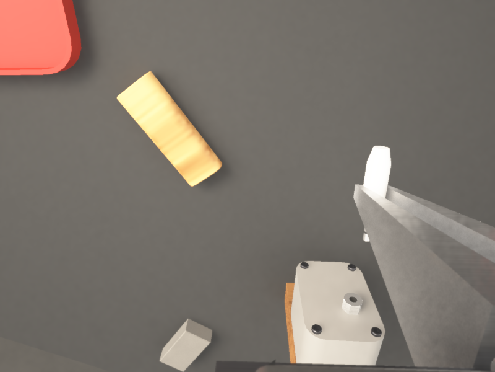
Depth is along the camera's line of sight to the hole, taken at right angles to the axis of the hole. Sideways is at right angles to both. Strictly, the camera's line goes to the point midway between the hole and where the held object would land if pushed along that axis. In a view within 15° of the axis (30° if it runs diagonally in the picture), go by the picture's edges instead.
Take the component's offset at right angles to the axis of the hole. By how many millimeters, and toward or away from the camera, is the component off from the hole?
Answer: 2.2 mm away from the camera.
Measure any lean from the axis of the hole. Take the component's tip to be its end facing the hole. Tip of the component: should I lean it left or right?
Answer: Left.
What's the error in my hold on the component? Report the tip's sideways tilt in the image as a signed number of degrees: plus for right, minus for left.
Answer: 3°
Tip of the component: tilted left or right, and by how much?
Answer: Right by 3°
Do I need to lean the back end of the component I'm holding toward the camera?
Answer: Yes.
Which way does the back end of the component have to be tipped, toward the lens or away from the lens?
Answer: Toward the lens
